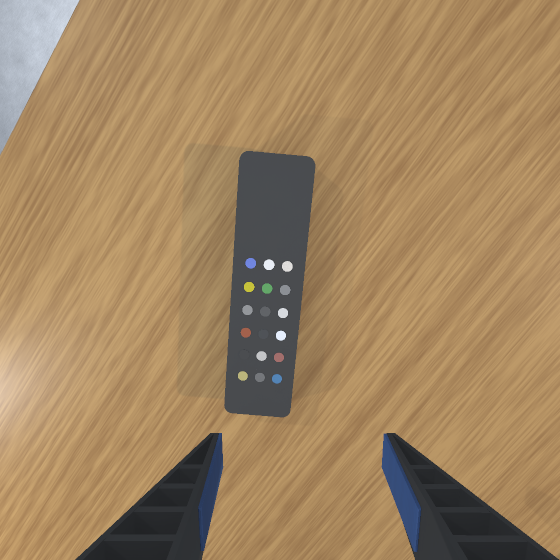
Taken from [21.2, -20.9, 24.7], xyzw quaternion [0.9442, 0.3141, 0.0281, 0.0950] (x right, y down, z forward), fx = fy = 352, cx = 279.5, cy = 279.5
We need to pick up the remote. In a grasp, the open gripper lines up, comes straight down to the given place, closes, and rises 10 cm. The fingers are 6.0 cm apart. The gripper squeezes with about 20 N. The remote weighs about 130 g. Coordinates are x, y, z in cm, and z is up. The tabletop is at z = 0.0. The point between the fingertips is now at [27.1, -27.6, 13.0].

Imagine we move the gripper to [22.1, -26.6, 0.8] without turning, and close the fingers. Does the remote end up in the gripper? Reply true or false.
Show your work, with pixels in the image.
Open fingertips: [201, 283] and [287, 283]
Their height above the table: 0.8 cm
Way in: a finger hits the remote at [287, 297].
Answer: false
